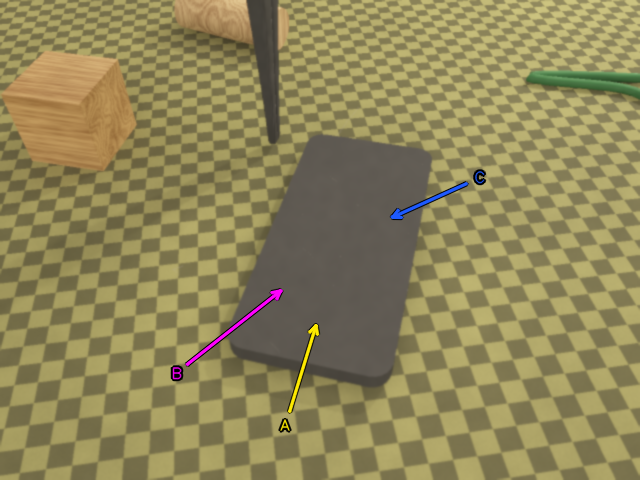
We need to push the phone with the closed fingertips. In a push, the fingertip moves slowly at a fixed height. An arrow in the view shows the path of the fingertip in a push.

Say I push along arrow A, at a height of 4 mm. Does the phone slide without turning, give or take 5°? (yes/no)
yes

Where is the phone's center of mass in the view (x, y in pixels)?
(343, 239)
